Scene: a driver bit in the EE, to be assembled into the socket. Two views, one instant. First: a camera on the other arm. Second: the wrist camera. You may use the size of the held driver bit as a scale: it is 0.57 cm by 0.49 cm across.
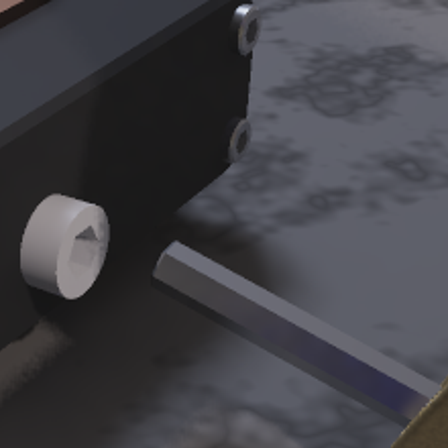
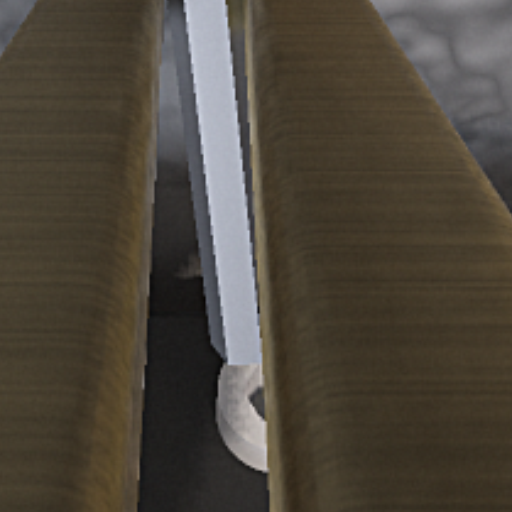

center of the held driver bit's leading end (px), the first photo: (161, 262)
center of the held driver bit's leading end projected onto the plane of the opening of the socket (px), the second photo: (243, 387)
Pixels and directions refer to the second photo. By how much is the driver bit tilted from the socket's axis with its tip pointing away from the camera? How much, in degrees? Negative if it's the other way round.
-16.4
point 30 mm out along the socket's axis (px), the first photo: (327, 330)
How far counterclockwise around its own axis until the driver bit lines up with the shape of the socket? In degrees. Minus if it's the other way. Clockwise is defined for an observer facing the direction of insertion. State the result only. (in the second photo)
0.0
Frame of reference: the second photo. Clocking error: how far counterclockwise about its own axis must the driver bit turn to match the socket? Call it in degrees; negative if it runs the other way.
0.0
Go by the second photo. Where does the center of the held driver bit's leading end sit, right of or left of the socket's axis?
left
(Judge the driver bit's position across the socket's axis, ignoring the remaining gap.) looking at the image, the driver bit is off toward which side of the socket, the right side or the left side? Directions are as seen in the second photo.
the left side
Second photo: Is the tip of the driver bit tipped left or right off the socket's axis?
right
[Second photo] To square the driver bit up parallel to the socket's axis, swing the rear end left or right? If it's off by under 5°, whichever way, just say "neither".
right
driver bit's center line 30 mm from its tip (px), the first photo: (401, 395)
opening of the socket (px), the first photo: (83, 252)
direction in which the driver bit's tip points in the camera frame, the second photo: [0.09, 0.84, 0.54]
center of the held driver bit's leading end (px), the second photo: (245, 344)
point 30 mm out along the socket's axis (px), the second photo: (294, 214)
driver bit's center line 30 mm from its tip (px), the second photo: (213, 55)
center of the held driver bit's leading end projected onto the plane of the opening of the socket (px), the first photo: (98, 243)
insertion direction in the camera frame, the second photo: [0.00, 0.65, 0.76]
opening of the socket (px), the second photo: (279, 390)
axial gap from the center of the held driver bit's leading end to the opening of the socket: 8.4 mm
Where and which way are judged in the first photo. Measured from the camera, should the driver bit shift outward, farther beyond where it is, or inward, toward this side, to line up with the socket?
Inward
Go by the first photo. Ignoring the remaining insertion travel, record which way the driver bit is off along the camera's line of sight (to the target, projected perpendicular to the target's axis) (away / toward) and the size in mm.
Away, 2.7 mm
